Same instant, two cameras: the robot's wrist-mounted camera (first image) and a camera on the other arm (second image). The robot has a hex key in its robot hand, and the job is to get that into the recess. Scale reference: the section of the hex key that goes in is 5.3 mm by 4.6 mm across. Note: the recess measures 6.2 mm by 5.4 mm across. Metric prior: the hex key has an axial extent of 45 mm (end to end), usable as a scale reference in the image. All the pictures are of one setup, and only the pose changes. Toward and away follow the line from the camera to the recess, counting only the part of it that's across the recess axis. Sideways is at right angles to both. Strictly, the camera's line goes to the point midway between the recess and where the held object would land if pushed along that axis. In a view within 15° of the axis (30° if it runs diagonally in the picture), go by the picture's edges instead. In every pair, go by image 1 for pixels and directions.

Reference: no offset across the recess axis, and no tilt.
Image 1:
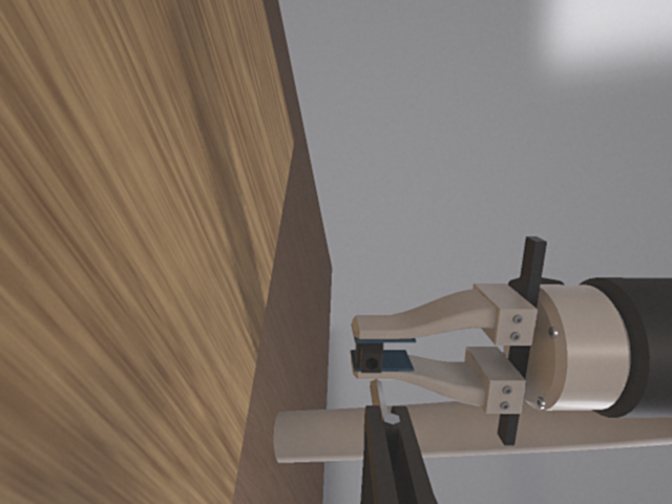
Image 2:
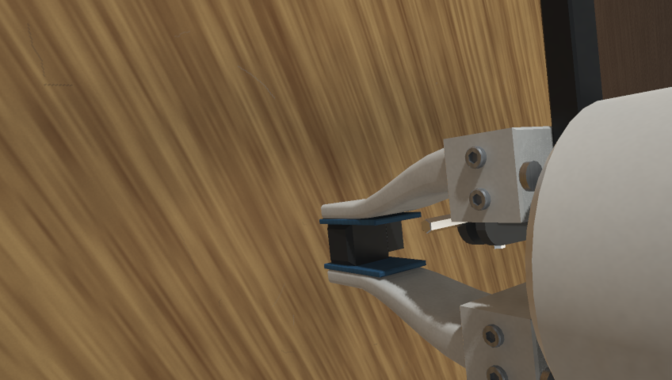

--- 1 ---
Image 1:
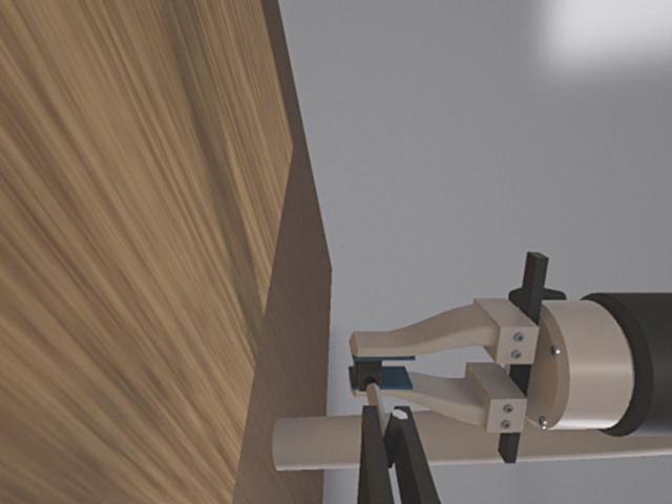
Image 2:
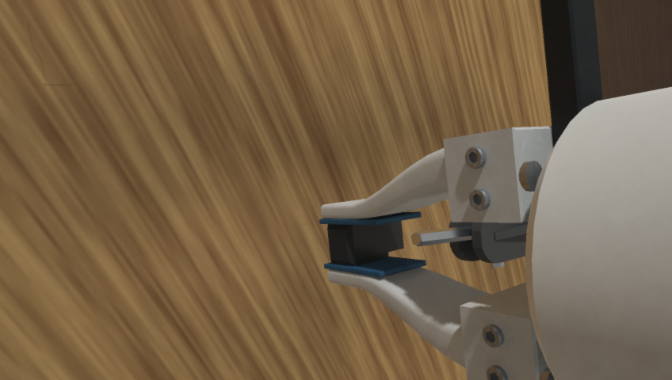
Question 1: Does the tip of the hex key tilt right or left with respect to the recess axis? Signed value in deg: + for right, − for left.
-1
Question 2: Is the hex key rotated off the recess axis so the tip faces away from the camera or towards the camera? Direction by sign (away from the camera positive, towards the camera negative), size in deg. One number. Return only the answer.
+4

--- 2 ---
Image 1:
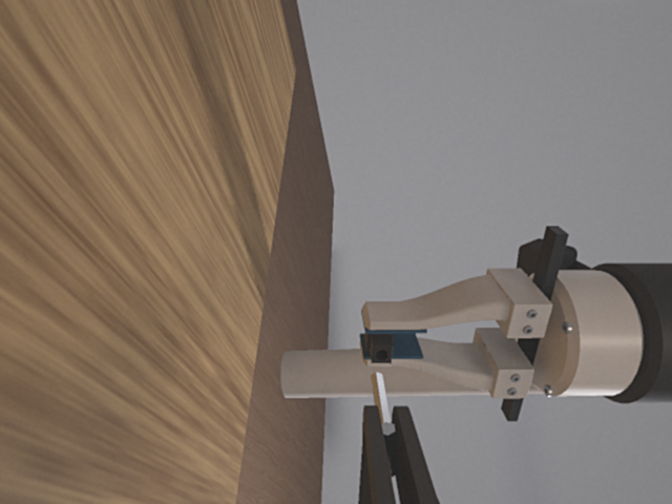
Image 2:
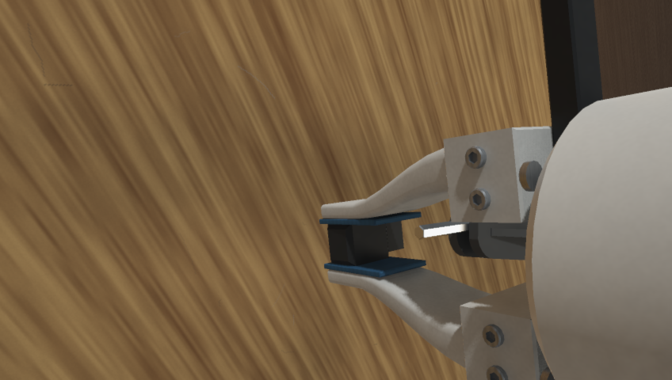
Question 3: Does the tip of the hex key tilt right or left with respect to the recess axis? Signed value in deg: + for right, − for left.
-1
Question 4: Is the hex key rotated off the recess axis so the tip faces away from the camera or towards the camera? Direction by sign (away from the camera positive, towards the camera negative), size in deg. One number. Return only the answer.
+2

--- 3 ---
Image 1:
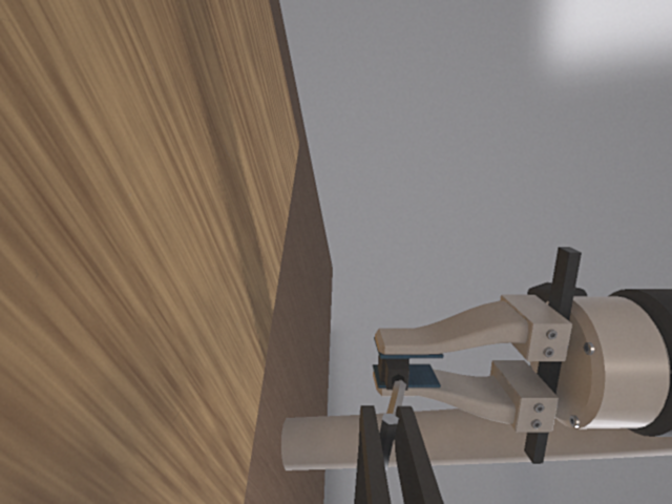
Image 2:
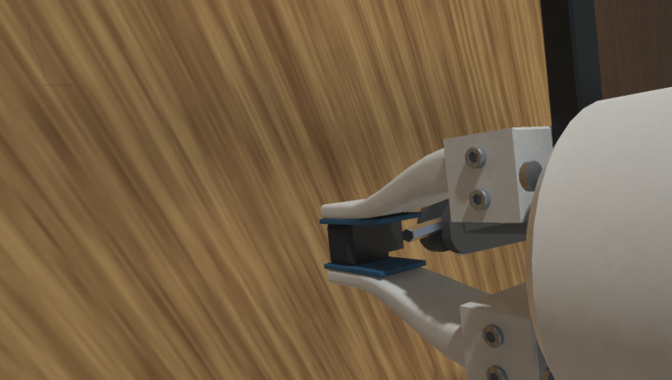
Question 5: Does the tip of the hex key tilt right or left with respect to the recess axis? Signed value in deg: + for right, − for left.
+15
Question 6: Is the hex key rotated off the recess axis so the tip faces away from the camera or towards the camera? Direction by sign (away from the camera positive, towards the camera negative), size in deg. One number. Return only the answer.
+5

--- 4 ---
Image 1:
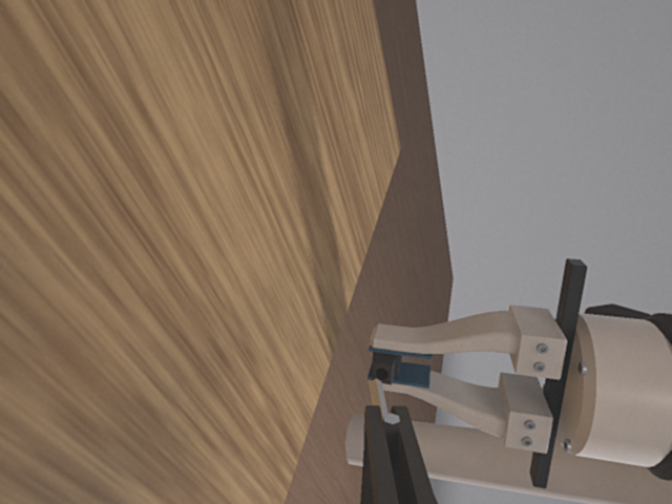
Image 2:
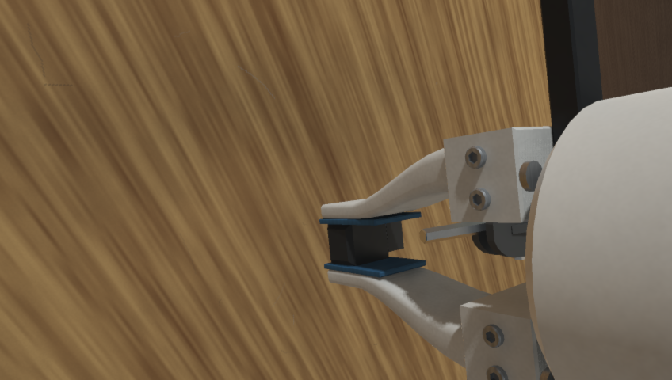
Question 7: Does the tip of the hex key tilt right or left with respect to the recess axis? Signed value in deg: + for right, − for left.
-16

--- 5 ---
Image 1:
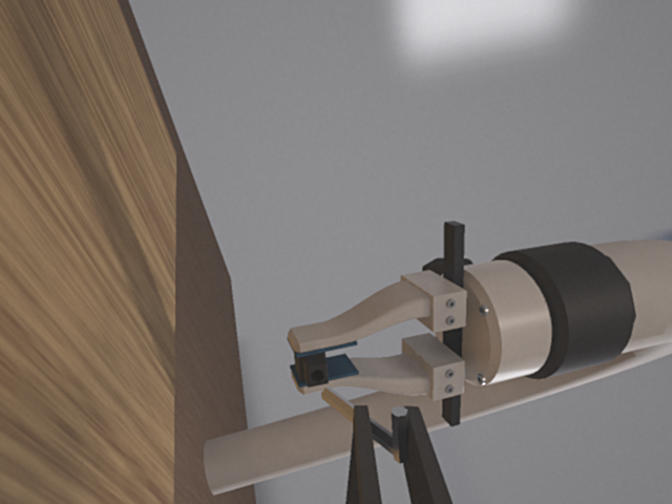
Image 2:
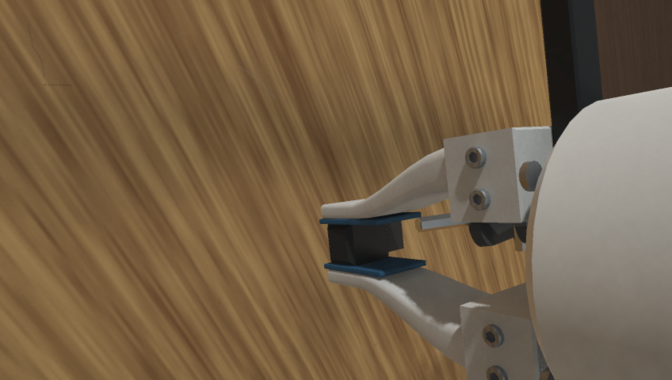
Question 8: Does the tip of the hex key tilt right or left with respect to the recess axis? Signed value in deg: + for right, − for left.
-19
